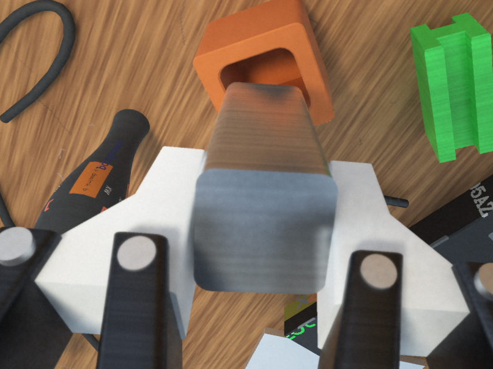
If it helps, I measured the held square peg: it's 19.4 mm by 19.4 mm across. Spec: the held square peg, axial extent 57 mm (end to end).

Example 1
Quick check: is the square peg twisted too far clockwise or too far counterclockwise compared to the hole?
clockwise
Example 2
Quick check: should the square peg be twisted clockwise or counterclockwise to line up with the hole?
counterclockwise
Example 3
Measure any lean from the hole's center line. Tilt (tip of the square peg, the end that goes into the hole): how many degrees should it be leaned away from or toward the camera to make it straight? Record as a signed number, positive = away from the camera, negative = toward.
-16°
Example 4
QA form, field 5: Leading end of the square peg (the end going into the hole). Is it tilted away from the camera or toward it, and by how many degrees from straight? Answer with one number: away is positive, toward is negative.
16°
